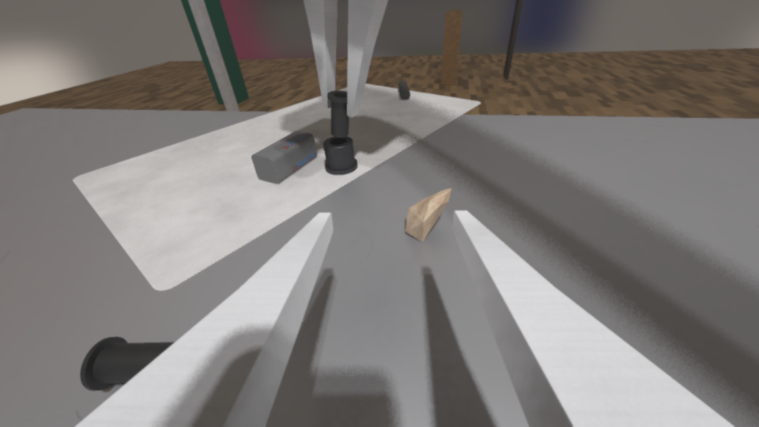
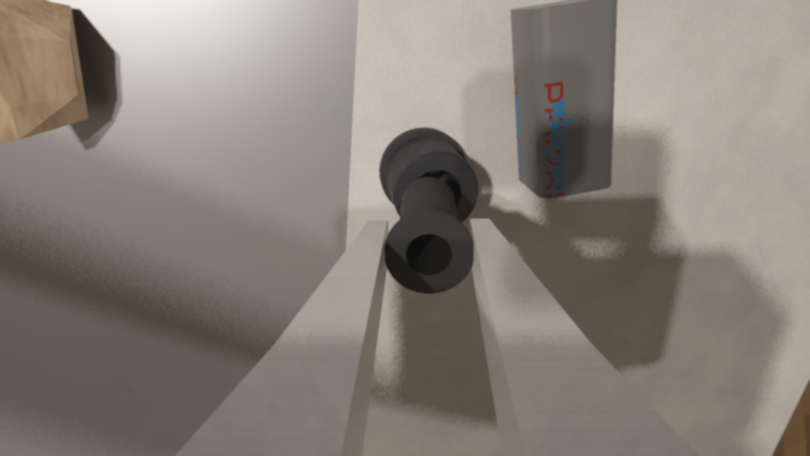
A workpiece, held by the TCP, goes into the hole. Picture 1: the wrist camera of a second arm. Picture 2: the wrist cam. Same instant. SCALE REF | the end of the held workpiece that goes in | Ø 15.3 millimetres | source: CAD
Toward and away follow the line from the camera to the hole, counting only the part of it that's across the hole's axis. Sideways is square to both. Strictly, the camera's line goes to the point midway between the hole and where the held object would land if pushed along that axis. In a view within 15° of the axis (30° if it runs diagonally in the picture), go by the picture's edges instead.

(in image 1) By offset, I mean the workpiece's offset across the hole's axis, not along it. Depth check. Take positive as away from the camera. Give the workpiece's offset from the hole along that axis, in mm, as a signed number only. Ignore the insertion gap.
-3.5
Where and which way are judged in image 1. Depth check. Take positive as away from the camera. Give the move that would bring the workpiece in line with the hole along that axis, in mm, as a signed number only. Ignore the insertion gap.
+3.5
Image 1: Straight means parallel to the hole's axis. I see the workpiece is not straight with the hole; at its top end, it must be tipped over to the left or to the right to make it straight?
It must be tipped to the left.
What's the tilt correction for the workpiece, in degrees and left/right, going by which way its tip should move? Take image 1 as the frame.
8° right
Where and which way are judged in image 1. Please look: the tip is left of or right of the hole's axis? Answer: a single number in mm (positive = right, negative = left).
2.5
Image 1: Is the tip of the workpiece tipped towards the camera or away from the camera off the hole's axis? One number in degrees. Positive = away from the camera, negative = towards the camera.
6
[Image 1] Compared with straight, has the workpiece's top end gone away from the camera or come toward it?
Toward
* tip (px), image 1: [339, 133]
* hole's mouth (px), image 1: [338, 141]
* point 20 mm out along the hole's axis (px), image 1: [334, 119]
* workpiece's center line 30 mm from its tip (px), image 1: [340, 98]
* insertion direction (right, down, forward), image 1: [0.05, 0.80, 0.59]
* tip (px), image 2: [428, 202]
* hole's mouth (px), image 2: [436, 194]
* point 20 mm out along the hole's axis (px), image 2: [451, 219]
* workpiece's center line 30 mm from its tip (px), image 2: [428, 249]
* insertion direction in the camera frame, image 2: [-0.14, -0.38, 0.91]
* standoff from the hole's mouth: 8.6 mm
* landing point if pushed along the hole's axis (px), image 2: [423, 192]
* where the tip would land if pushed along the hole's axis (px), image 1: [341, 142]
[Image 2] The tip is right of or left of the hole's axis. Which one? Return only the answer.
left
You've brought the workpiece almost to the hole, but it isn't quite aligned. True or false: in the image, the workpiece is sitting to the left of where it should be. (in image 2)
True
